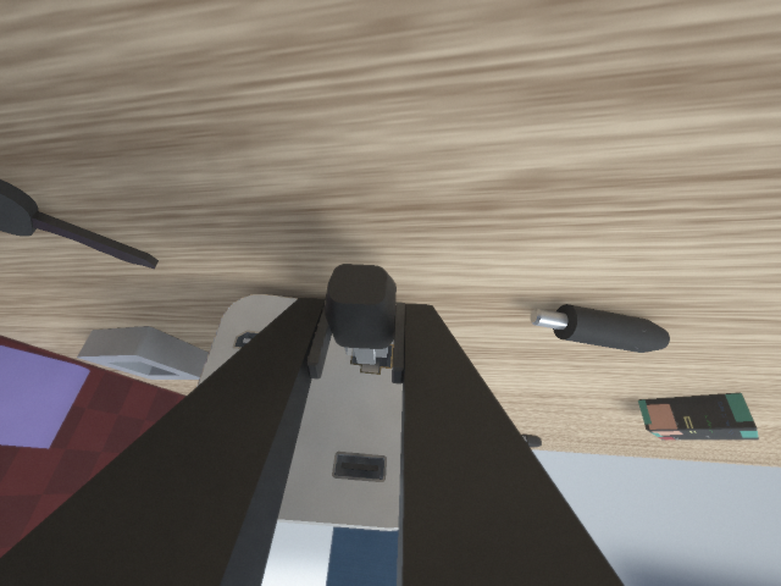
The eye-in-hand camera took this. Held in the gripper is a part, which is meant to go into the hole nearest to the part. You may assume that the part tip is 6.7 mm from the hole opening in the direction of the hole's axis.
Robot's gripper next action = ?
Tilt the part's back end 6° to the right, pivoting on its tip. Move the part 1.8 mm to the right. Then slide it straight in.
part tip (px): (367, 345)
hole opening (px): (372, 354)
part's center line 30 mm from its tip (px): (360, 298)
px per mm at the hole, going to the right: 3.2
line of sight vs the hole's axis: 18°
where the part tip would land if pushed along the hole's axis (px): (366, 353)
